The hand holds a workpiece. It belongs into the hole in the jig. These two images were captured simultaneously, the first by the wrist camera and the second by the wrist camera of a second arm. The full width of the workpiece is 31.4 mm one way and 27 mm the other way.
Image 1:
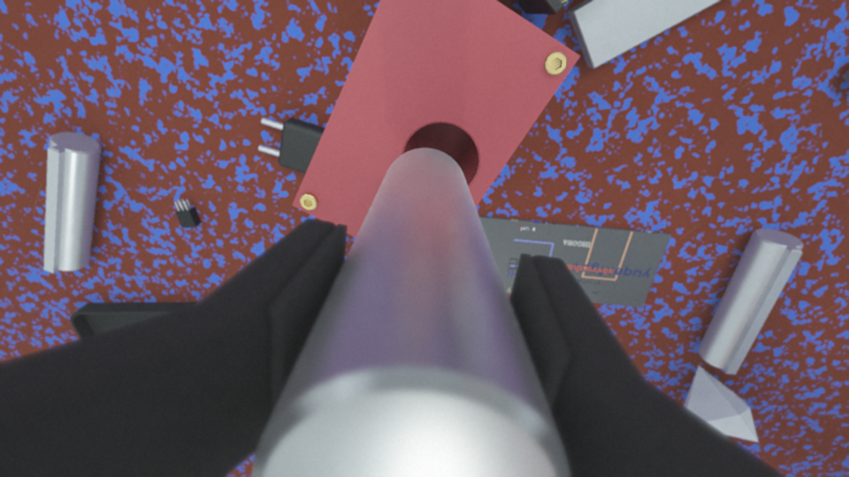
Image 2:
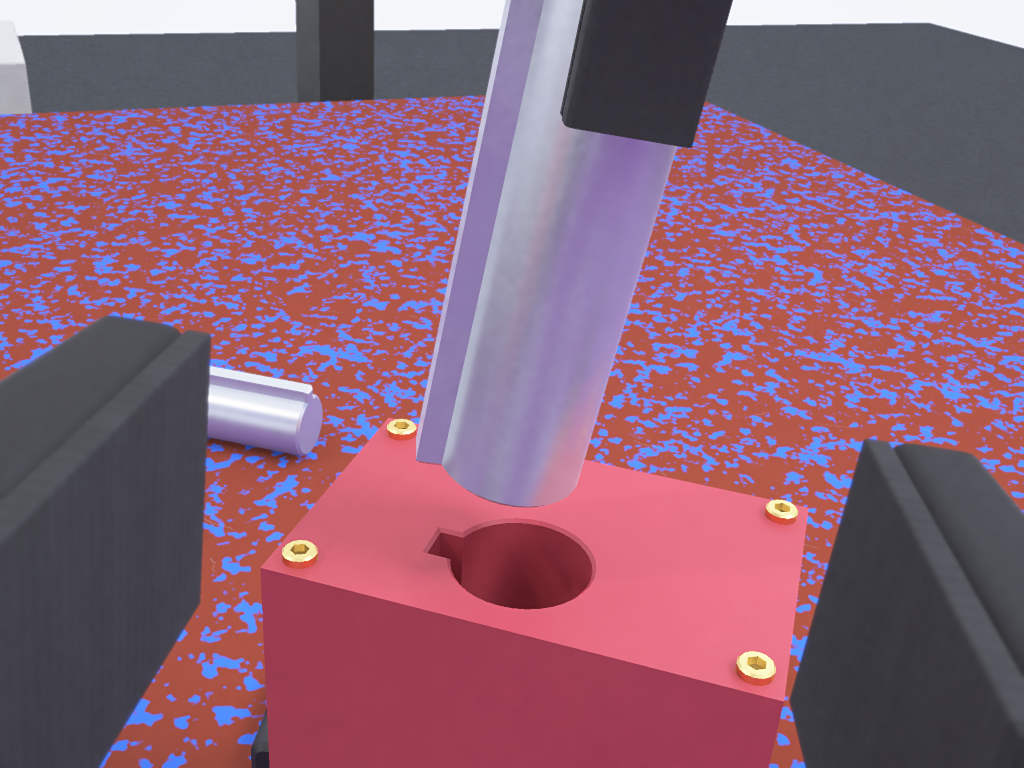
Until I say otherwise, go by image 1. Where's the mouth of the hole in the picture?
[440, 161]

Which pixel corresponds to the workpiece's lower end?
[424, 188]

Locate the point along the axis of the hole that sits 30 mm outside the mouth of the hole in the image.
[436, 193]

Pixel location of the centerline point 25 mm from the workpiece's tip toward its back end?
[423, 211]

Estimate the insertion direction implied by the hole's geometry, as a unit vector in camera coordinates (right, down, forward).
[0.08, -0.48, 0.88]

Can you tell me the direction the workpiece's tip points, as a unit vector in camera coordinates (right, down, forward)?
[0.01, -0.36, 0.93]

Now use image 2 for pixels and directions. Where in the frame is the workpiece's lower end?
[507, 467]

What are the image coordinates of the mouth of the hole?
[521, 561]

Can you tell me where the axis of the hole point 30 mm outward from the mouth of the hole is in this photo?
[533, 427]

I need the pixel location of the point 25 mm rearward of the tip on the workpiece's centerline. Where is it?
[536, 354]

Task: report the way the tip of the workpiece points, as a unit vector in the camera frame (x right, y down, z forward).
[-0.21, 0.85, 0.49]

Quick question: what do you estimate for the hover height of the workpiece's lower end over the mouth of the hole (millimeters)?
19

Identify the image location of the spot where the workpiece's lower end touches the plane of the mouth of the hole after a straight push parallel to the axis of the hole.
[501, 549]

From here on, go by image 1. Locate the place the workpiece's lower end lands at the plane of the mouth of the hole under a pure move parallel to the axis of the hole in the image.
[428, 169]

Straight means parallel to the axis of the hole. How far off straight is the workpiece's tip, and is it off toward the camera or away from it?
8°, away from the camera

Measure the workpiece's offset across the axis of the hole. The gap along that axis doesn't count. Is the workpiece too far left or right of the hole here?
left

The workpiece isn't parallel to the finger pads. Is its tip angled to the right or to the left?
left

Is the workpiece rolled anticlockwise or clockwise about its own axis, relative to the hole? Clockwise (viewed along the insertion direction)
anticlockwise

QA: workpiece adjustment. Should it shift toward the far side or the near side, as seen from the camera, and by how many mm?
Near side, 4 mm

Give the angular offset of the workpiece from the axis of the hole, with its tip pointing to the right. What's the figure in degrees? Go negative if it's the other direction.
-3

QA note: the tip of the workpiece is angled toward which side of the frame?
Left

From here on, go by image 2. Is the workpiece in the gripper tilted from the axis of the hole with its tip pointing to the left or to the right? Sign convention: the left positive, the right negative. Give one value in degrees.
+8

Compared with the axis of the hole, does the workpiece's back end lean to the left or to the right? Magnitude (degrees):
8° right
